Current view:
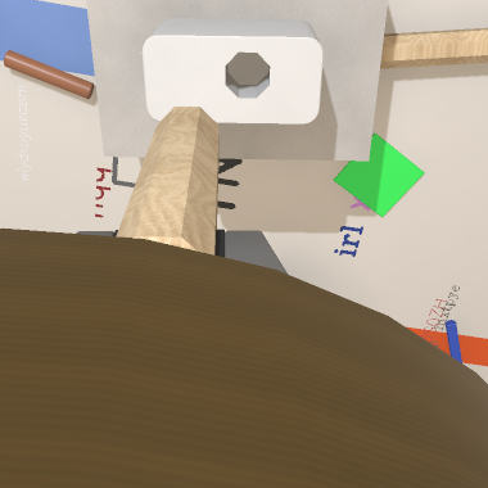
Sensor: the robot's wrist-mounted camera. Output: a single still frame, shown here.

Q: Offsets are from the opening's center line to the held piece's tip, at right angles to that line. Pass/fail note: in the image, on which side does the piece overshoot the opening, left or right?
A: Left
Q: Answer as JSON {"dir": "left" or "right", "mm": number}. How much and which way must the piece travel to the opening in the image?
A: {"dir": "right", "mm": 15}
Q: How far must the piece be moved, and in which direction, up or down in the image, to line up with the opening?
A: 1 mm down
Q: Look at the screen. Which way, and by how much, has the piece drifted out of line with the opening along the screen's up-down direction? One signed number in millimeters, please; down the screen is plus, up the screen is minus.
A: -1 mm
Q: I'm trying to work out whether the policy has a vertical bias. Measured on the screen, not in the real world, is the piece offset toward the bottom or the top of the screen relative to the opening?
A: Top
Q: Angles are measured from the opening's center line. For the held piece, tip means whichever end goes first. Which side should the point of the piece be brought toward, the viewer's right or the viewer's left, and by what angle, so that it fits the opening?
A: The viewer's right, 3°
